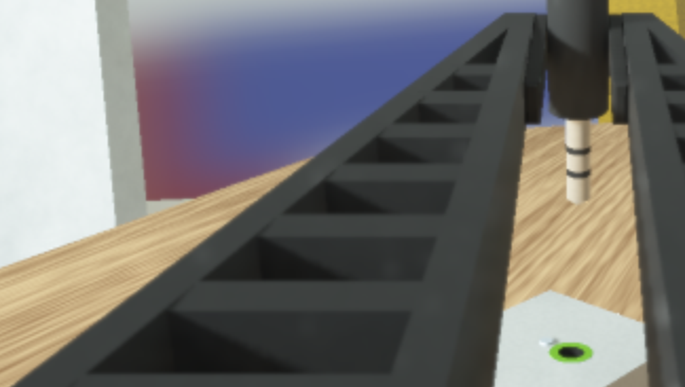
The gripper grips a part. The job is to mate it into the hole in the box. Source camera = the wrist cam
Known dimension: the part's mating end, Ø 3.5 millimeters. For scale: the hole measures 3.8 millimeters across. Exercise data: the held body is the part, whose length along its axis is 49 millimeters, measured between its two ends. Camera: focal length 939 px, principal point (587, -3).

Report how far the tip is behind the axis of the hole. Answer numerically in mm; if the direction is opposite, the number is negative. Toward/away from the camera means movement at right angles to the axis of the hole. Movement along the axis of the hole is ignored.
0

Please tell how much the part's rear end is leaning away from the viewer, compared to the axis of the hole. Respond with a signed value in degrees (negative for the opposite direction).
-12

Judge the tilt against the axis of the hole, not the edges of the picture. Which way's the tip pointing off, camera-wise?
Away from the camera.
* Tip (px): (578, 199)
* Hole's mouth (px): (571, 352)
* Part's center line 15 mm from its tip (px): (578, 101)
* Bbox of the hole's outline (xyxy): [557, 346, 584, 358]
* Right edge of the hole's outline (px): (584, 352)
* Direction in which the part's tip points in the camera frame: [0.00, 0.96, 0.29]
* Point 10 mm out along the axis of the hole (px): (572, 285)
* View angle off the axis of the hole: 64 degrees
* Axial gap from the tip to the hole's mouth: 23 mm
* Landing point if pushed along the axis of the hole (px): (576, 352)
